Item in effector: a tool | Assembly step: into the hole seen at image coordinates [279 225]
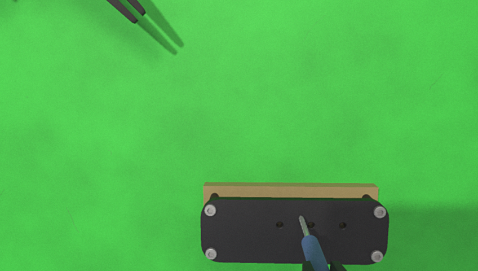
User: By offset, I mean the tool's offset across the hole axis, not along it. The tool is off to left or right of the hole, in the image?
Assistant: Right
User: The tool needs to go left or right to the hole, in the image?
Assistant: Left
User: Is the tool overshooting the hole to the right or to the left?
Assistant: right
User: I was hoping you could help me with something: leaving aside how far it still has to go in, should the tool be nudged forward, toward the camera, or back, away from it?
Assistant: back
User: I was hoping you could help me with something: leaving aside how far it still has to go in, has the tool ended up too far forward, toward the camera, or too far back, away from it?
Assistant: forward
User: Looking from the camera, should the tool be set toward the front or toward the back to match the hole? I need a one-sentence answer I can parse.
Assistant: It should be set toward the back.
